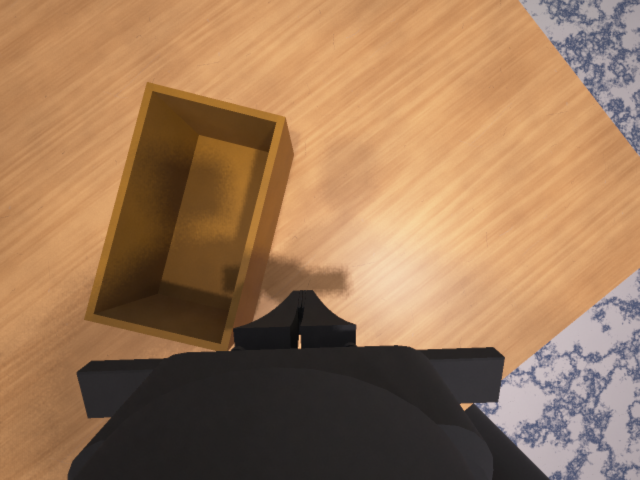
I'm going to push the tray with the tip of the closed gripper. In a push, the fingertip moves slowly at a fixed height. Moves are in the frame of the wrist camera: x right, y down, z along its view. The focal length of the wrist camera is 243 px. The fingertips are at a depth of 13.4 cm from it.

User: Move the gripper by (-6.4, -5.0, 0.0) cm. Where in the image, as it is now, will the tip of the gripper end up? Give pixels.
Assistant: (187, 211)

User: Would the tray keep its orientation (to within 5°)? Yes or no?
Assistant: Yes

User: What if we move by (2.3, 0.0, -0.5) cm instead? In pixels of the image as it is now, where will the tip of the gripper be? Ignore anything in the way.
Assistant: (346, 304)

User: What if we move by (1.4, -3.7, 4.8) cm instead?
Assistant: (326, 235)

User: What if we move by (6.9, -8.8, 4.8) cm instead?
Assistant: (400, 168)

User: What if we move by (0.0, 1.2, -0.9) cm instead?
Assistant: (302, 330)
